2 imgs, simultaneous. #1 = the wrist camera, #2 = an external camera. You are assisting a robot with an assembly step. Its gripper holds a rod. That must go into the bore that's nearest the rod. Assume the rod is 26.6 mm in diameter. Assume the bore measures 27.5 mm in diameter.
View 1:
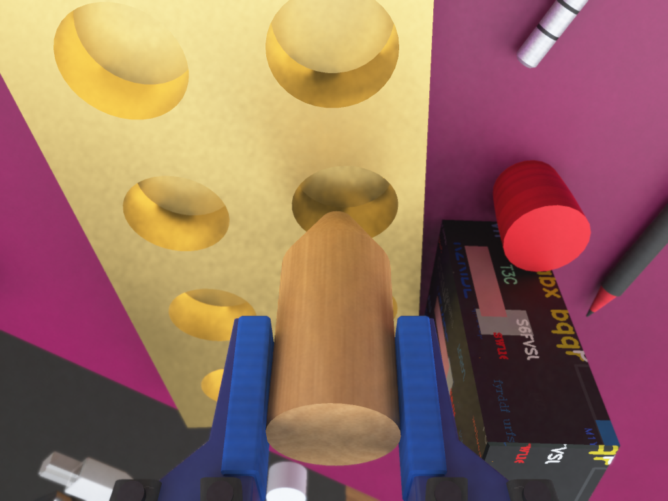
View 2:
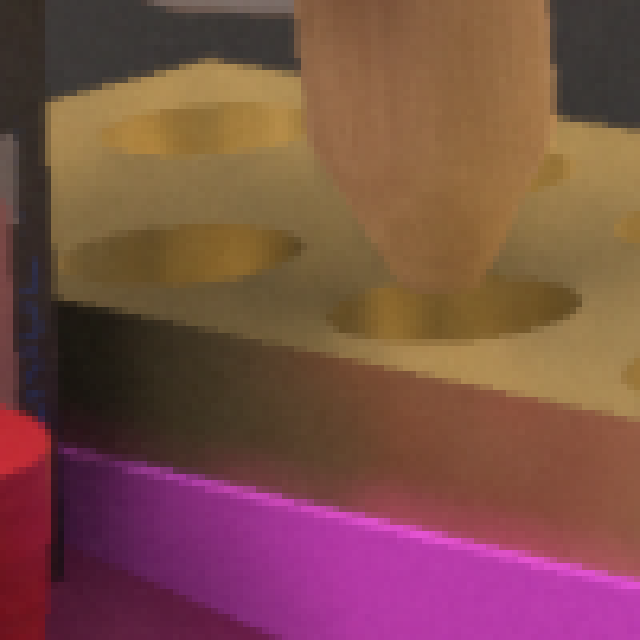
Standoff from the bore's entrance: 1.6 mm
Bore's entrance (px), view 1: [344, 207]
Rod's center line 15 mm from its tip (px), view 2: [432, 142]
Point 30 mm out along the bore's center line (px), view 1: [346, 298]
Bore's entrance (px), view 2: [454, 309]
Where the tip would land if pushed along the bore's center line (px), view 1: [336, 218]
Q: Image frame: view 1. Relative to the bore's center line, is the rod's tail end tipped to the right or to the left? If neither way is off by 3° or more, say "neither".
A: neither
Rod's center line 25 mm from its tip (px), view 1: [335, 298]
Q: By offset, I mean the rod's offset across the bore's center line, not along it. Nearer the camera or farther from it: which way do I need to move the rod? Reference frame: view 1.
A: Nearer the camera.
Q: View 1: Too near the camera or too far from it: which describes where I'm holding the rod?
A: Too far from it.
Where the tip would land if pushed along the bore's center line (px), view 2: [444, 298]
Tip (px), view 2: [442, 283]
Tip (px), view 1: [336, 223]
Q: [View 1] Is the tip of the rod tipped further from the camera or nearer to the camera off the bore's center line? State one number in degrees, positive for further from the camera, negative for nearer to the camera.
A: 0
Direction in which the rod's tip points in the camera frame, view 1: [0.02, -0.73, 0.68]
